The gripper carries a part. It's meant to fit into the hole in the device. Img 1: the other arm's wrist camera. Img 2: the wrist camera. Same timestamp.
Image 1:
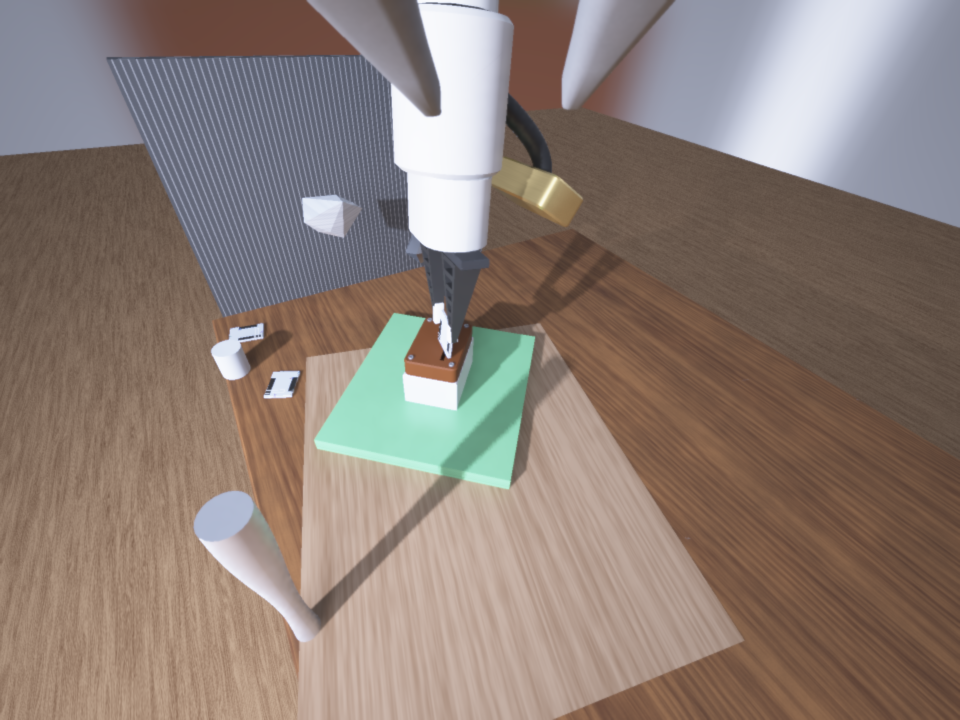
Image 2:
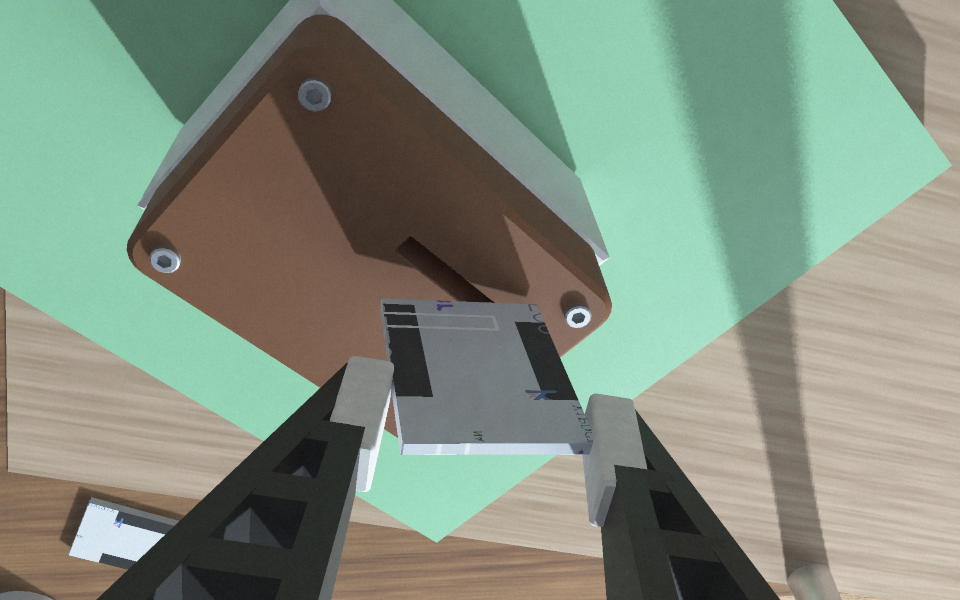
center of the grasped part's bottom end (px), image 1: [444, 348]
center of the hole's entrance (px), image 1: [445, 350]
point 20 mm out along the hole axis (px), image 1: [445, 331]
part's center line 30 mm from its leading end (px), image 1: [447, 321]
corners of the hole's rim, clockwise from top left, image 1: [447, 340], [451, 341], [443, 360], [439, 359]
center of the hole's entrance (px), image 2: [464, 292]
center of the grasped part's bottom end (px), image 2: [459, 306]
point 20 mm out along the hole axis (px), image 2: [472, 375]
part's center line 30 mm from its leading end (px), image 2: [497, 438]
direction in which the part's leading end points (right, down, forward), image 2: [-0.18, -0.53, 0.83]
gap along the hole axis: 2 mm
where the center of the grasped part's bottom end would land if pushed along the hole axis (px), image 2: [458, 298]
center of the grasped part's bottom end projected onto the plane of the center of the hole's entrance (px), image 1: [444, 350]

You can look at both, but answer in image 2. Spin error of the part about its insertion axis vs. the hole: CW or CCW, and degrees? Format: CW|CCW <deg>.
CCW 36

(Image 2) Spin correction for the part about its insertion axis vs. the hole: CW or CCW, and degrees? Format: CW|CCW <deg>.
CW 36

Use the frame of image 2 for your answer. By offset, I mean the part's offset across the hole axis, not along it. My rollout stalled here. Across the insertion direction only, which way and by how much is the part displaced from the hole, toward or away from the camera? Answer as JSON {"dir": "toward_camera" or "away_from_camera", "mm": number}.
{"dir": "away_from_camera", "mm": 1}

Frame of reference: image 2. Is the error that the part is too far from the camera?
Yes

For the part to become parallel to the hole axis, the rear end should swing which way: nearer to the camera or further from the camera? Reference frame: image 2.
further

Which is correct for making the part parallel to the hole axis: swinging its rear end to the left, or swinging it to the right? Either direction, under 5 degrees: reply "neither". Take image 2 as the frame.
left

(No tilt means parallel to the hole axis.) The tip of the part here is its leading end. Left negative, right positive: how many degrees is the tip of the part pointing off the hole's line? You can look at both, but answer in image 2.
-6°
